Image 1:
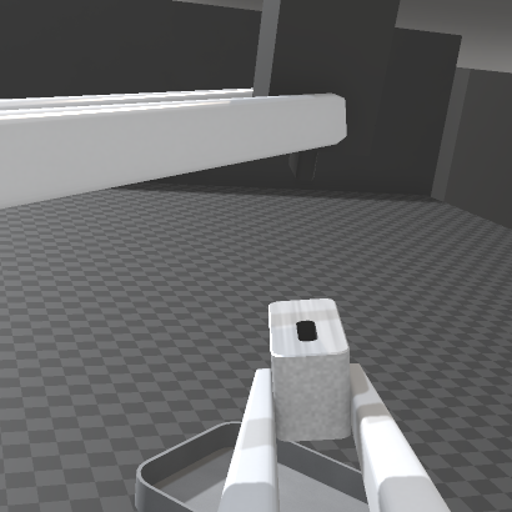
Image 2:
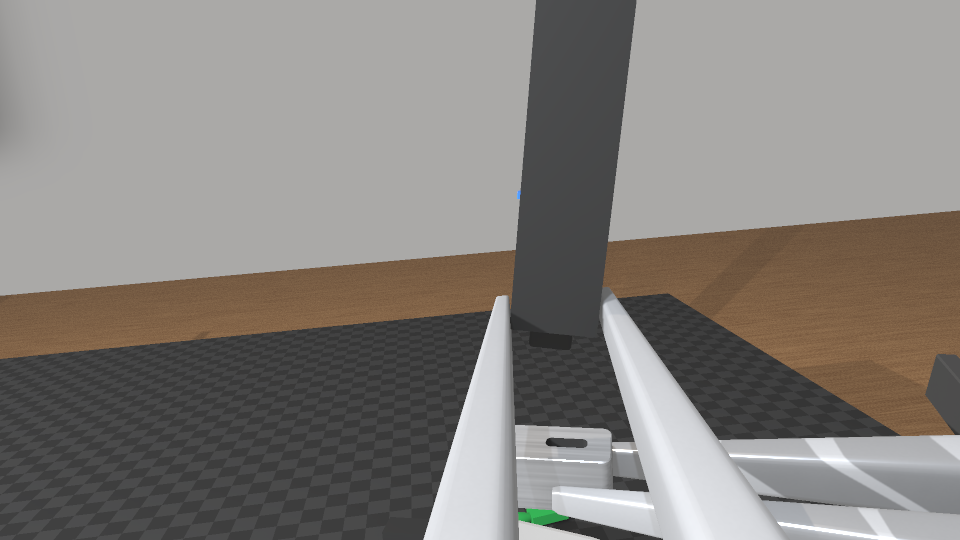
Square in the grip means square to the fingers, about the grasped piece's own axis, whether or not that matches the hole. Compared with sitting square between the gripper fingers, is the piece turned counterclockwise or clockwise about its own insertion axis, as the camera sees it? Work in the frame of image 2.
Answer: Clockwise

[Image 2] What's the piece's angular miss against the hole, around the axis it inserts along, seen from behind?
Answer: 6 degrees counterclockwise

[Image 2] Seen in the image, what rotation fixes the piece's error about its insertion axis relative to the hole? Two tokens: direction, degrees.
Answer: clockwise 6

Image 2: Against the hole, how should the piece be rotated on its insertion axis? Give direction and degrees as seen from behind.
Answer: Clockwise 6°

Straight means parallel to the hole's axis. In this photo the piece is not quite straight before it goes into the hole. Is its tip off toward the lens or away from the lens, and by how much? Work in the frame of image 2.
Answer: Toward the lens, 10°

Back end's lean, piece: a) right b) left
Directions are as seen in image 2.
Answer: a

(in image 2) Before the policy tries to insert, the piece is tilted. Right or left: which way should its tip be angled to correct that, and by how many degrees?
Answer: Right, 9 degrees

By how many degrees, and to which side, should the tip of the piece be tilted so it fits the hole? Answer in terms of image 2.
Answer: 9° to the right

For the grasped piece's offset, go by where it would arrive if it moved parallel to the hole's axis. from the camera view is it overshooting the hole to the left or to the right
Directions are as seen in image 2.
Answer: to the left

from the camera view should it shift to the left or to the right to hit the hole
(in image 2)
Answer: to the right

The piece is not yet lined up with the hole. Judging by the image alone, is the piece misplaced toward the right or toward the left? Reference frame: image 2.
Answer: Toward the left
